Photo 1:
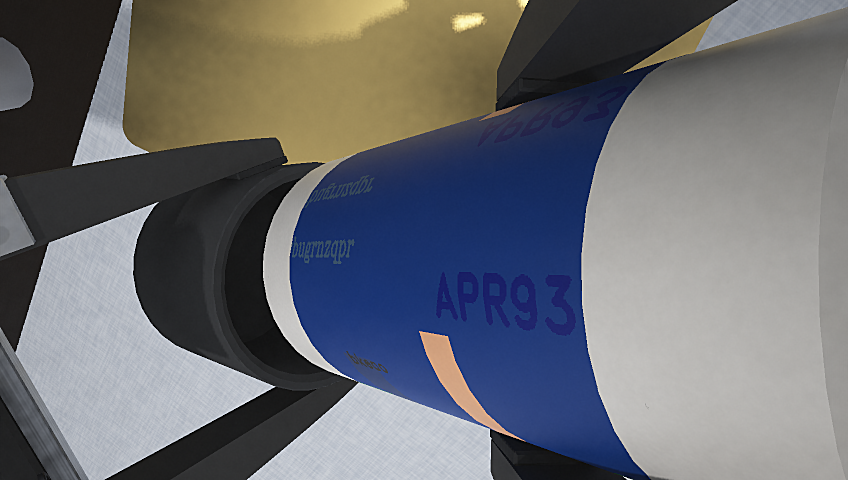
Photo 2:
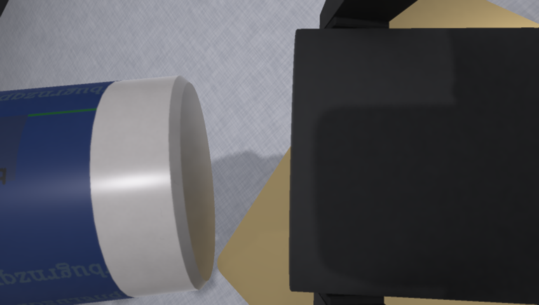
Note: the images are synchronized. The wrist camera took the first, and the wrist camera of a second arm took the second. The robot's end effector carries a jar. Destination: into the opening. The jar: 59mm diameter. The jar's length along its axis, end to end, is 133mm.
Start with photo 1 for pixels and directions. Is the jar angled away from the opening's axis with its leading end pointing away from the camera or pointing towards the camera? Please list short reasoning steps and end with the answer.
If it were straight, the jar would be seen about 40° from end-on
It's seen about 30° from end-on
Its back end leans 40 - 30 = 10° towards the camera, so its leading end points away from the camera
=> away

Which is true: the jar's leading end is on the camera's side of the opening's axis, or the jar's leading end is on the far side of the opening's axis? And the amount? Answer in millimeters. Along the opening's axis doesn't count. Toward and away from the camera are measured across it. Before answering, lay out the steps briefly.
Photo 1: leading end at (366, 265), opening at (321, 276)
Photo 2: leading end at (201, 179), opening at (293, 159)
Let g be the gap along the axis, d the offset away from photo 1's camera, and s the offset downward in photo 1
s ≈ -4.7 mm
In photo 1 it looks 11.3 mm out along the axis: 0.58 g + 0.81 d + 0.02 s = 11.3
In photo 2 it looks 26.1 mm out along the axis: 1.0 g - 0.02 d + 0.01 s = 26.1
Solving: g = 26.1 mm, d = -4.6 mm
=> camera's side, 4.6 mm

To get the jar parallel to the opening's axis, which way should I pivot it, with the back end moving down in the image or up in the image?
down
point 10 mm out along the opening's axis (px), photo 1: (341, 279)
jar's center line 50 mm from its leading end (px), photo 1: (490, 268)
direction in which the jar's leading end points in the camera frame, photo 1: [-0.58, 0.02, 0.81]
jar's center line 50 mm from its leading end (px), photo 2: (22, 198)
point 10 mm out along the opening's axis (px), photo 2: (258, 158)
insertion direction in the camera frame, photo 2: [1.00, 0.02, -0.08]
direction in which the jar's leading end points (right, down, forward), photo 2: [0.99, -0.10, 0.04]
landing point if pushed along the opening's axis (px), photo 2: (293, 182)
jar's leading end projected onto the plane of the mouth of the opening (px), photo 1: (311, 259)

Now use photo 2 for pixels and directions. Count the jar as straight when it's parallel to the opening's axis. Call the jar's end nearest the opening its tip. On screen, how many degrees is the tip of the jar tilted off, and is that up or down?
7°, up

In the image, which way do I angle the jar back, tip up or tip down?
Tip down
